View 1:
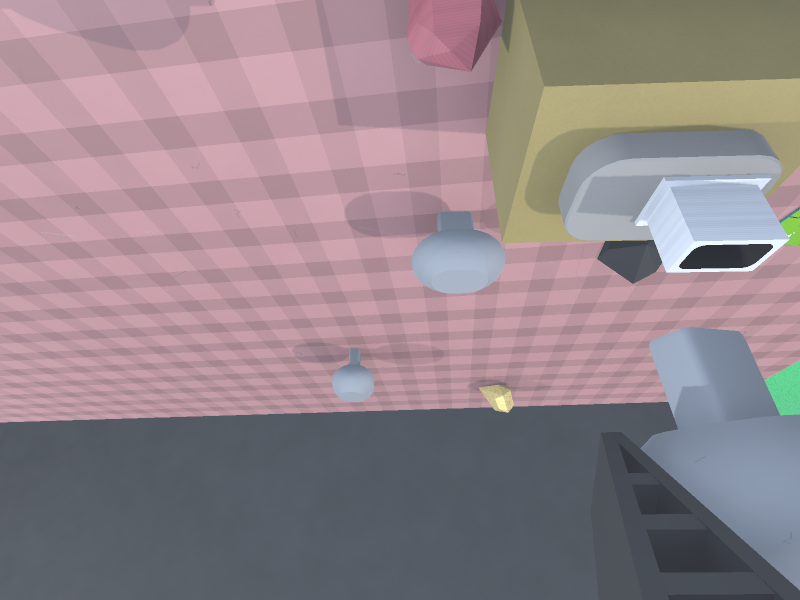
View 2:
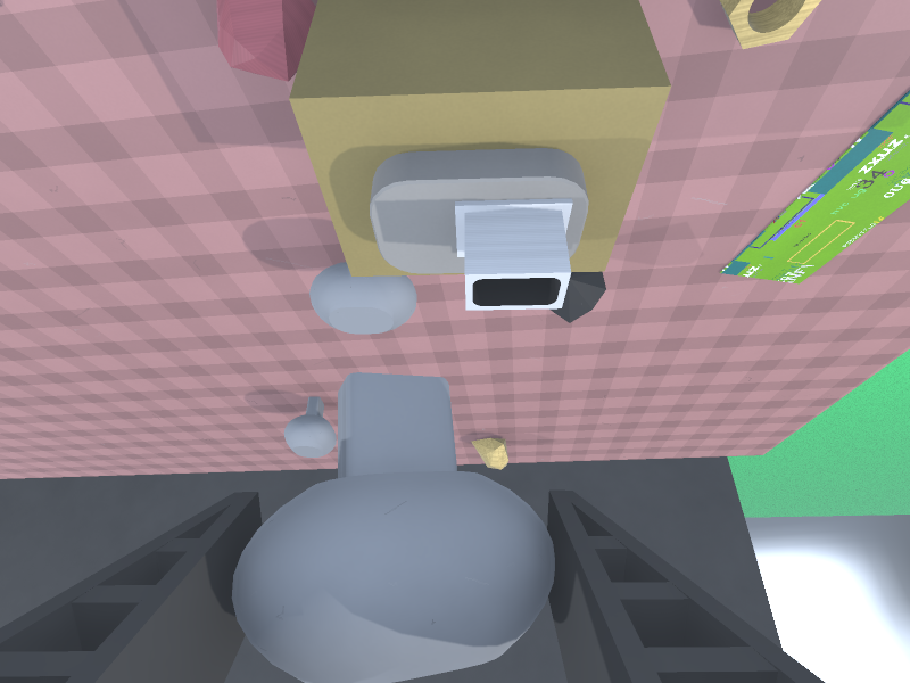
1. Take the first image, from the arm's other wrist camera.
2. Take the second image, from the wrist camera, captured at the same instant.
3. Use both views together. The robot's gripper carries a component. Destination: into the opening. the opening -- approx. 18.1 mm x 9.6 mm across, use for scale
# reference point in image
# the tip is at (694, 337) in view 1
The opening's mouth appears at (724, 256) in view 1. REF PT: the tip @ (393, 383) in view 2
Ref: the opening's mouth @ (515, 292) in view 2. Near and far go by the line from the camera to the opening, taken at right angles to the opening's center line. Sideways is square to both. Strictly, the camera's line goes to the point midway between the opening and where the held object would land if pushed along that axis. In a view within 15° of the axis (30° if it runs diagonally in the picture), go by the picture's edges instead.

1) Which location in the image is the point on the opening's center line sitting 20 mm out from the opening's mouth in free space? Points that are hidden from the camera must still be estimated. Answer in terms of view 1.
(760, 332)
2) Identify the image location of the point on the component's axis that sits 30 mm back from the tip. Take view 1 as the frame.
(767, 517)
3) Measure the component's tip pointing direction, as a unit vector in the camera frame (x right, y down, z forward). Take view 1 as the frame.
[-0.10, -0.91, 0.41]
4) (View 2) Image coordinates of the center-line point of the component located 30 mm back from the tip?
(403, 588)
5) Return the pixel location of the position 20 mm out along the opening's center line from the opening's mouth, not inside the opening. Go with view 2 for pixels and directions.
(522, 378)
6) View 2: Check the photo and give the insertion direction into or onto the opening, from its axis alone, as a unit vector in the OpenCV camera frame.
[0.00, -0.86, 0.51]
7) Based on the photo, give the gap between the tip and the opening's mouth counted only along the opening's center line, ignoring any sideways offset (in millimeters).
26.3 mm
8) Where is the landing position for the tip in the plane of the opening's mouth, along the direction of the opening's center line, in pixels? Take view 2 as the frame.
(403, 259)
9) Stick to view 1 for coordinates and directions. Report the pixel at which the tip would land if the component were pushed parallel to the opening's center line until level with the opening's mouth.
(652, 227)
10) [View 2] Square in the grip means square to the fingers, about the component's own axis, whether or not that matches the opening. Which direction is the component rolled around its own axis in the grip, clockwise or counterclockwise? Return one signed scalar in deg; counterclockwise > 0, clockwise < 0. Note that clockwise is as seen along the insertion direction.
-23
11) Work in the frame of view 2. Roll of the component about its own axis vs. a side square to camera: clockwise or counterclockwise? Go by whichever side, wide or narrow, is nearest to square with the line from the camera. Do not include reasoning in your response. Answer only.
clockwise
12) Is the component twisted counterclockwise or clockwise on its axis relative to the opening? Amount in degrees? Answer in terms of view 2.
clockwise, 25 degrees
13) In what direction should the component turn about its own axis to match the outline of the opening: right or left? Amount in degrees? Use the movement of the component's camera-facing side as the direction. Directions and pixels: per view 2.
left, 25 degrees
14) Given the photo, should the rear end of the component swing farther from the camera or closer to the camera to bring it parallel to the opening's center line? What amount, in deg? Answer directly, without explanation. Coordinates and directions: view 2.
closer, 6 degrees
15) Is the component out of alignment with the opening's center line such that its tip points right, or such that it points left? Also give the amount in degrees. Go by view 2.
left, 6 degrees
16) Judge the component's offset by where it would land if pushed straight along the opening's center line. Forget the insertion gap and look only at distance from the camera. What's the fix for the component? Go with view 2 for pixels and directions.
Move it away from the camera.
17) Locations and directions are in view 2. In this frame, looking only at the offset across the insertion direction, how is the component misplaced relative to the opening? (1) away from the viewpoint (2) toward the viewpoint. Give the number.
2
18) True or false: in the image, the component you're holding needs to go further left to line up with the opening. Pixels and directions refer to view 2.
False
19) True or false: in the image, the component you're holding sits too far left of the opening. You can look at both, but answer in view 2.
True
